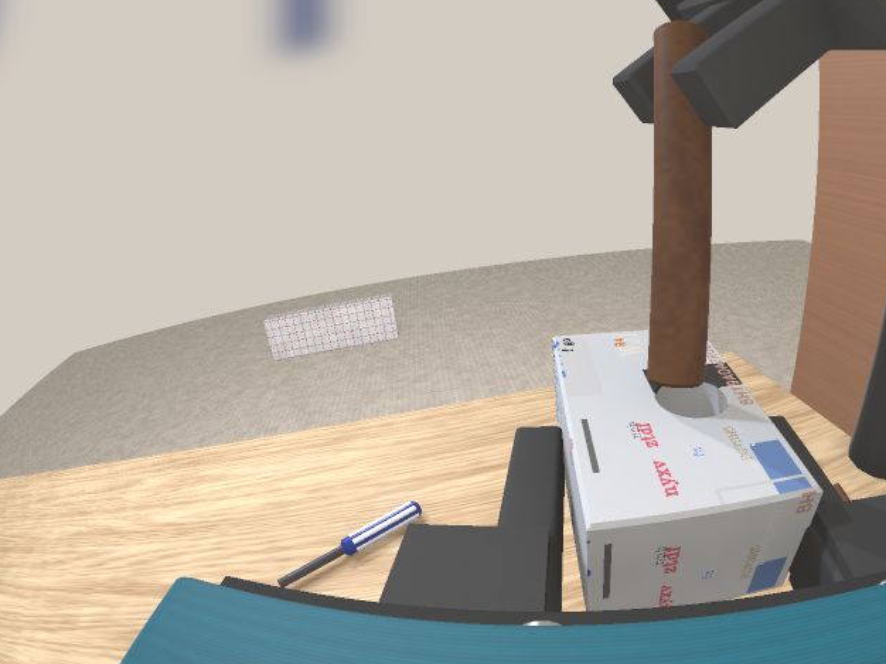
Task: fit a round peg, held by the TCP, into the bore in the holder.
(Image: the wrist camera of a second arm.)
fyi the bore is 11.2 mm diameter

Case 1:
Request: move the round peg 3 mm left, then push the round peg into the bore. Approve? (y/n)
No. That move goes the wrong way. Swing the round peg's rear end 2° right and 20° closer to the camera, pivoting on its tip. Move the round peg 3 mm right. Then push it straight in.
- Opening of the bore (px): [692, 396]
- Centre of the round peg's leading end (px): [675, 382]
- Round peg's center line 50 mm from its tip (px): [681, 69]
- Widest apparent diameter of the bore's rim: 71 px
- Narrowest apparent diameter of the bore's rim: 38 px
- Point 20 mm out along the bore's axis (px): [704, 272]
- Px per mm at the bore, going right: 6.4
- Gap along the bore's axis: 2 mm
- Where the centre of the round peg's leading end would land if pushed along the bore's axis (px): [674, 394]
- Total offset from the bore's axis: 3 mm
